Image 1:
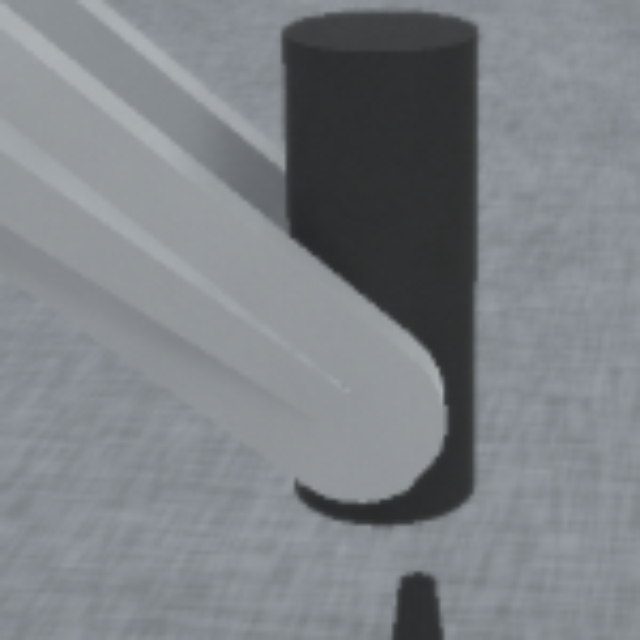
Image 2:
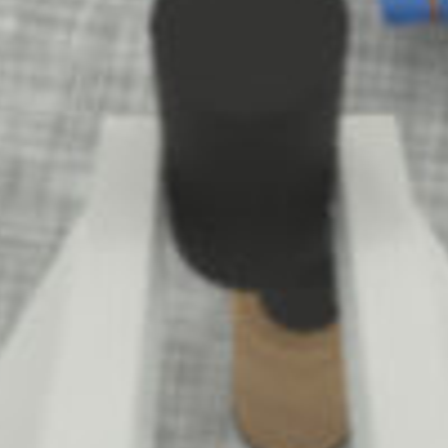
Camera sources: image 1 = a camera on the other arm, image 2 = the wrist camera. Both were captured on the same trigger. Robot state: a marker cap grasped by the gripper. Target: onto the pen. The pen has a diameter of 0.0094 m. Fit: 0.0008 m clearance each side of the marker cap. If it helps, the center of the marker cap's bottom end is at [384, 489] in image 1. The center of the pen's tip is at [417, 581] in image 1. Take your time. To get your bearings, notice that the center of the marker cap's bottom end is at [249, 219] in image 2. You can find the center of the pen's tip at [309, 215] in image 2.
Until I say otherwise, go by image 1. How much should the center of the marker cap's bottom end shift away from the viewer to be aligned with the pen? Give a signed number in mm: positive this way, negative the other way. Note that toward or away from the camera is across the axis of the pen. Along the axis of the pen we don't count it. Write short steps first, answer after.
Image 1: leading end at [384, 489], pen at [417, 581]
Image 2: leading end at [249, 219], pen at [309, 215]
Let g be the gap along the axis, d the offset away from image 1's camera, and s the offset to the right in image 1
s ≈ -2.5 mm
In image 1 it looks 7.1 mm out along the axis: 0.89 g + 0.45 d = 7.1
In image 2 it looks -5.1 mm across the axis (right is positive): -1.0 d - 0.09 s = -5.1
Solving: g = 5.3 mm, d = 5.3 mm
So: -5.3
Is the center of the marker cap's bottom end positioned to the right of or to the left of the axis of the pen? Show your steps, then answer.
Leading end at [384, 489], pen at [417, 581]
Gap along the axis ≈ 5.2 mm
Pushed straight on, it lands at [385, 549]
Its miss has a component of 32.1 px to the left
Scale that way ≈ 13.01 px/mm
Offset = 32.1 / 13.01 = 2.5 mm
So: left
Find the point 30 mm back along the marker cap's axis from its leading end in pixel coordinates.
[381, 107]
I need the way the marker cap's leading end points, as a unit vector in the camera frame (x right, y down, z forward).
[0.00, 0.92, 0.39]
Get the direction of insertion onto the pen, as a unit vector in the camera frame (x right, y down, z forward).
[0.00, 0.92, 0.39]
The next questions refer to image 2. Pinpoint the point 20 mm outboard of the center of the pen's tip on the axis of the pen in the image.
[317, 120]
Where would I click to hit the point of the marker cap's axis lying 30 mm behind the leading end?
[249, 61]
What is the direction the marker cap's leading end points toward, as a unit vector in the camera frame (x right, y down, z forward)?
[0.02, 0.41, 0.91]
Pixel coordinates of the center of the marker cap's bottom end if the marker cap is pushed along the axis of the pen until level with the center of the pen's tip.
[249, 241]
